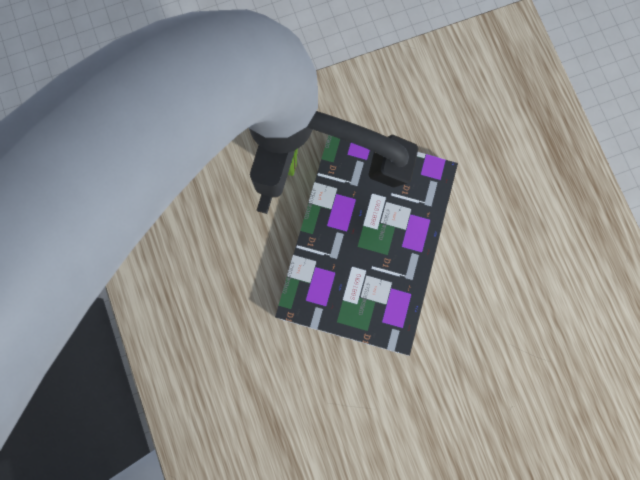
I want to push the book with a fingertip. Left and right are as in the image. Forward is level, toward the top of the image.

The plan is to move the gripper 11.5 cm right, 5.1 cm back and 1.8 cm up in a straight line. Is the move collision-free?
No
